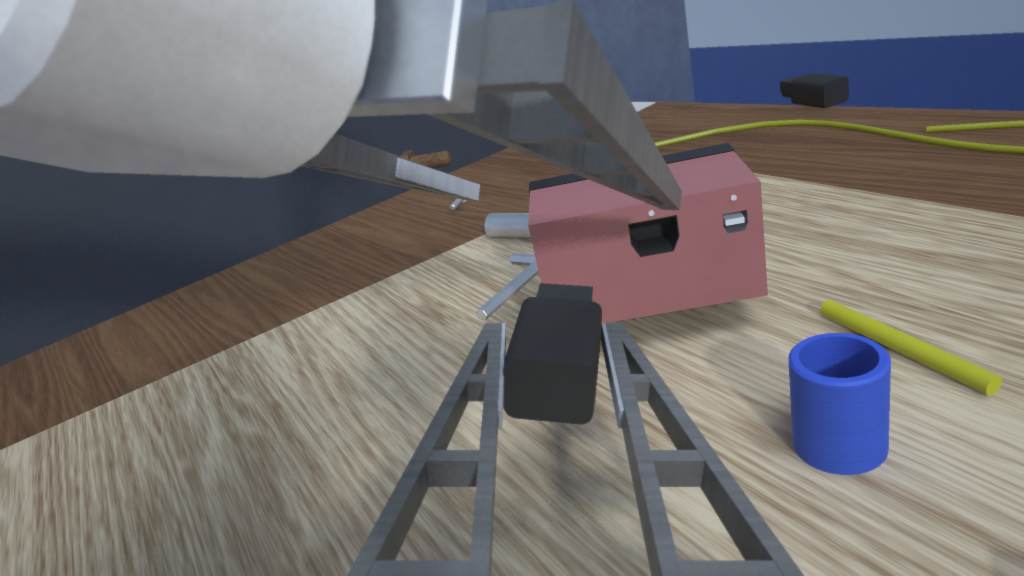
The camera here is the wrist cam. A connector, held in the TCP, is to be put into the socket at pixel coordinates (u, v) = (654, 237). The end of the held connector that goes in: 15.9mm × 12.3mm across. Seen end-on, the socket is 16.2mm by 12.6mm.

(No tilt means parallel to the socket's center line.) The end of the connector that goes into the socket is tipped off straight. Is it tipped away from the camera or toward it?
away
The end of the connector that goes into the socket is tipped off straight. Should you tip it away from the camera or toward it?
toward
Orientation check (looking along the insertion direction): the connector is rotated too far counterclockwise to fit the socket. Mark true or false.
False
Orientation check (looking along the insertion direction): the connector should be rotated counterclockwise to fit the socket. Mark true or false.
True
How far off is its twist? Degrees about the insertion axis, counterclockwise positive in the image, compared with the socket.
-12
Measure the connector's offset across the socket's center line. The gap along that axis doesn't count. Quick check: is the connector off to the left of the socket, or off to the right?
It's off to the left.
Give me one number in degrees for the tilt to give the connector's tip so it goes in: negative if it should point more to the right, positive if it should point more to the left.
+7°
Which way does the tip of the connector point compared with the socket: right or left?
Right
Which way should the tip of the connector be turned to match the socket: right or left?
Left
